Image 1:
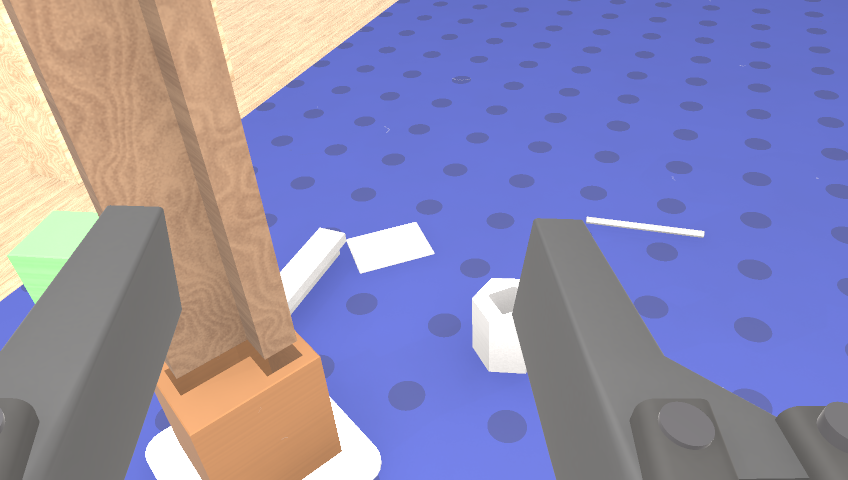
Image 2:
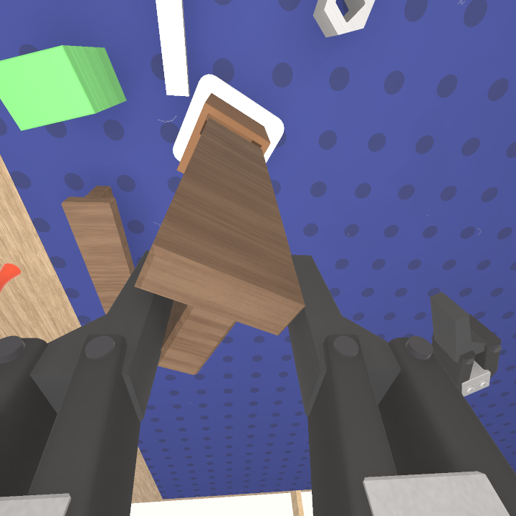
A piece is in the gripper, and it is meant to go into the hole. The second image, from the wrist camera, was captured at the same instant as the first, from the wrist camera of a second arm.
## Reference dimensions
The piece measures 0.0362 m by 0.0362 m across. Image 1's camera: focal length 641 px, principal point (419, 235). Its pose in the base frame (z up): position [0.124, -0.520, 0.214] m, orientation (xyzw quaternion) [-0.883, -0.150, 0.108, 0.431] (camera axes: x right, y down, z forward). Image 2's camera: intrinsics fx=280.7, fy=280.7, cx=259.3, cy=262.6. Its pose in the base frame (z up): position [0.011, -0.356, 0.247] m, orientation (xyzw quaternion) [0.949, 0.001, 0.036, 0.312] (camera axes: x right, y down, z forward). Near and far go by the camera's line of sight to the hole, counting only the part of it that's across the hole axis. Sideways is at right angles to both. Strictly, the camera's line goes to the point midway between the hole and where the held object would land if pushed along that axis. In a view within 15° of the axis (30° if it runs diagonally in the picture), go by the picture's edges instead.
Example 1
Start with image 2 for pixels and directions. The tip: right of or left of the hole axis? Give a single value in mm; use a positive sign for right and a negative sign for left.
0.5
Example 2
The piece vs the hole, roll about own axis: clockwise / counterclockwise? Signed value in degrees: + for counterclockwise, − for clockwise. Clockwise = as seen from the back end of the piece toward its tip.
0
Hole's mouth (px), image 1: (225, 353)
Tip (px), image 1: (222, 341)
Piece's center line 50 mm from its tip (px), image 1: (178, 218)
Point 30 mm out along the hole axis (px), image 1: (201, 286)
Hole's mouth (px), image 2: (222, 156)
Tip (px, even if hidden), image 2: (223, 159)
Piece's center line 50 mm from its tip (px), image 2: (219, 189)
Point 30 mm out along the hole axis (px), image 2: (220, 172)
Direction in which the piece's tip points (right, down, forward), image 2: [-0.07, -0.59, 0.80]
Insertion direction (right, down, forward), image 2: [-0.07, -0.59, 0.80]
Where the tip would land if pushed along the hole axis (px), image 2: (223, 157)
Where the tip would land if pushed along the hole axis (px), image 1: (226, 353)
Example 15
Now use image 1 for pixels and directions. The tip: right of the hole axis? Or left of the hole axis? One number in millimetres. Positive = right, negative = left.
0.3
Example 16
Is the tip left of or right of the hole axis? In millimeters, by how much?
Right, 0.3 mm
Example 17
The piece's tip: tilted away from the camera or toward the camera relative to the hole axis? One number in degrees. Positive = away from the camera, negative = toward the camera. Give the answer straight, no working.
0
